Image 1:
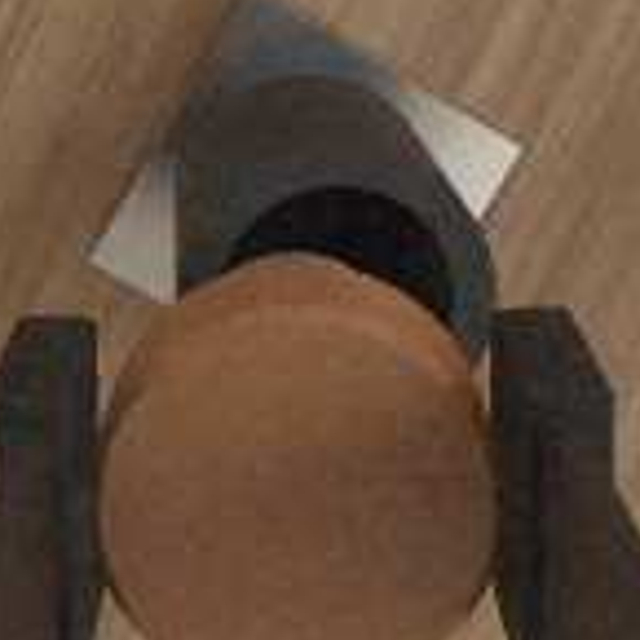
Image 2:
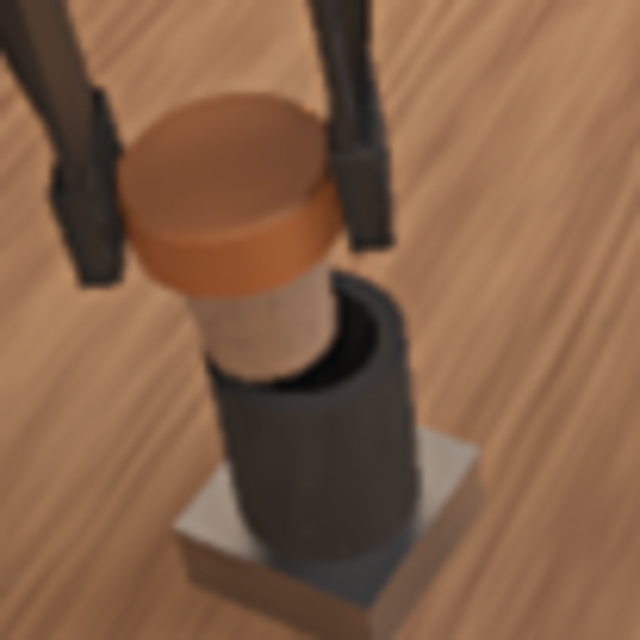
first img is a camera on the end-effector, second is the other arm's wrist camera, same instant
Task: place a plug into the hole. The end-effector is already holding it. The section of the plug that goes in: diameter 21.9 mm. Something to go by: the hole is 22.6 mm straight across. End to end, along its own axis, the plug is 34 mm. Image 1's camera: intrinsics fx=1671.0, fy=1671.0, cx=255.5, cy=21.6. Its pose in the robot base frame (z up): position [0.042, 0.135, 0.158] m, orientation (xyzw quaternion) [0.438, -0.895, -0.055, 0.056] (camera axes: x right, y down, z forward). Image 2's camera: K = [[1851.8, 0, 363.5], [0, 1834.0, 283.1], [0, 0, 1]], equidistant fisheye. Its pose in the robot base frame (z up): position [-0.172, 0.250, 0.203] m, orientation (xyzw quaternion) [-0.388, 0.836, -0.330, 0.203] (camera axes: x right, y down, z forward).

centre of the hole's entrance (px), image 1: [337, 301]
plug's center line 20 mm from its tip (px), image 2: [242, 231]
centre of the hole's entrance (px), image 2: [304, 338]
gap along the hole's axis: 5.5 mm
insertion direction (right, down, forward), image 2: [0.08, 0.71, 0.70]
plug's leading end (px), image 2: [269, 329]
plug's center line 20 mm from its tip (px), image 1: [295, 438]
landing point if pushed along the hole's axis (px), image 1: [289, 333]

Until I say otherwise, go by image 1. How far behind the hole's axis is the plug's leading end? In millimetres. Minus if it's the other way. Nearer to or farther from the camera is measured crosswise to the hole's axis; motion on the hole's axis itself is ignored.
1.8

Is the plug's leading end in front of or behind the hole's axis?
behind
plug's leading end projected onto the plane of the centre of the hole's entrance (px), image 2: [273, 355]
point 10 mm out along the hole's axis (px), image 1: [348, 335]
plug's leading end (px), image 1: [293, 352]

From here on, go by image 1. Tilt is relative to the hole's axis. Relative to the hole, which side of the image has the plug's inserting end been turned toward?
Right
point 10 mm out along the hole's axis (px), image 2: [297, 291]

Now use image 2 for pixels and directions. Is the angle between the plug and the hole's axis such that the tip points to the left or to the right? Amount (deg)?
right, 4 degrees

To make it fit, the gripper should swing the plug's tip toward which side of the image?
Left
